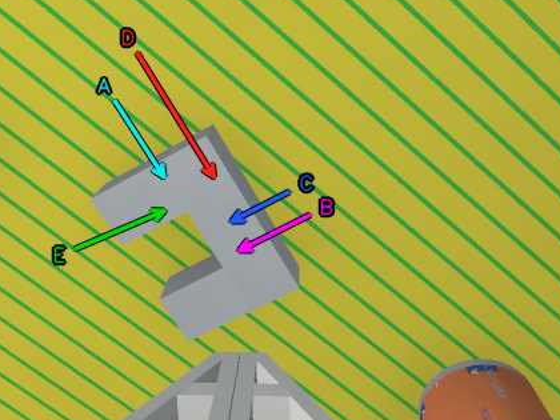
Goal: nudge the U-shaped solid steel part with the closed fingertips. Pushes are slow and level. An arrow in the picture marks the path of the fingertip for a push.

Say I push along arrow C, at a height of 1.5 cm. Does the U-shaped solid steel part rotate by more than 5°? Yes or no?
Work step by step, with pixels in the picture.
The push goes from [288, 192] to [232, 221].
In the picture, it goes mostly left.
The center of mass is at [206, 231].
The push's line passes through the center of mass.
Pushing left, through the center of mass, slides it with almost no turn.
Answer: No
